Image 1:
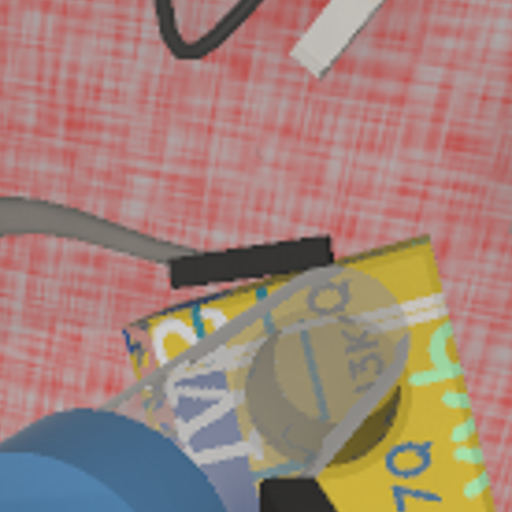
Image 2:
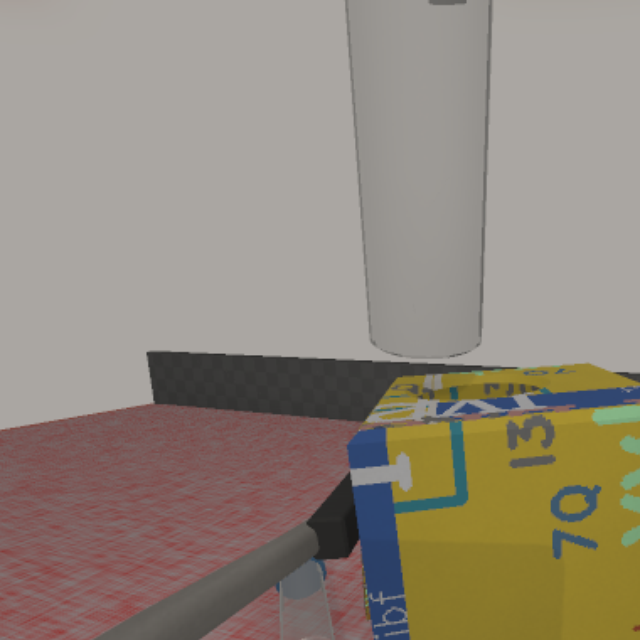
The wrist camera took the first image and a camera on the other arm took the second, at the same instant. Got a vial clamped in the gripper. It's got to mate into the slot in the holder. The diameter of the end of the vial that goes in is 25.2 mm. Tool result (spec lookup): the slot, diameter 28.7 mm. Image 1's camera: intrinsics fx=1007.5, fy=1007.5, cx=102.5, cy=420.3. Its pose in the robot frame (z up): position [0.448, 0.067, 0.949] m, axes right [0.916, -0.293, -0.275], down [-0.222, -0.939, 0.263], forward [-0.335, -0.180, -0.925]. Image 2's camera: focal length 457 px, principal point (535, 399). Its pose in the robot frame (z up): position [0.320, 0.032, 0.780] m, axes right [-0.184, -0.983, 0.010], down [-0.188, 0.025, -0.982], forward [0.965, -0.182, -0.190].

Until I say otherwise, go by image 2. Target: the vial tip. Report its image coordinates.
(427, 342)
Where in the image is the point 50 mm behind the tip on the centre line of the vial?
(422, 87)
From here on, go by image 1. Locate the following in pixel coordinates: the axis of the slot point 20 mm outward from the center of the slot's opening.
(308, 416)
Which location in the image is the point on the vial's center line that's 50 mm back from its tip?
(226, 436)
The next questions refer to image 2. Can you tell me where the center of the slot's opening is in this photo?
(479, 385)
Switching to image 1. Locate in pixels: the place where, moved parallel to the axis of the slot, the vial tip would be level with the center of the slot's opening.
(341, 329)
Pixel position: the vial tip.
(337, 336)
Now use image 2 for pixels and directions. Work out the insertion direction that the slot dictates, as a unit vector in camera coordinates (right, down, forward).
[0.05, 0.98, 0.20]
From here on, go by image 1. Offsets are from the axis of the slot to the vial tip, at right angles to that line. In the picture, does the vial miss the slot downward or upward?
It misses upward in the picture.
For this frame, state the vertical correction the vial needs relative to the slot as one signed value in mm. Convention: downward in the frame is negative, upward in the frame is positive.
-12.4 mm
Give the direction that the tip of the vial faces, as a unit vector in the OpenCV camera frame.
[0.49, -0.33, 0.81]
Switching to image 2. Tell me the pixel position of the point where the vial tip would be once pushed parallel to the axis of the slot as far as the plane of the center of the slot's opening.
(431, 384)
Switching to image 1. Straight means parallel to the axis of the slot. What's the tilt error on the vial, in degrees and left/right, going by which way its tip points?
12° right
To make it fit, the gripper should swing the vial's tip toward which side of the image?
Left
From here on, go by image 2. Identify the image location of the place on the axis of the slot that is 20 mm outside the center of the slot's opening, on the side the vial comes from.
(472, 295)
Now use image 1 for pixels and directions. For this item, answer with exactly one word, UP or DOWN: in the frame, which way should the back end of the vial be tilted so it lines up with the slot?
UP
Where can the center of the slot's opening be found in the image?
(320, 395)
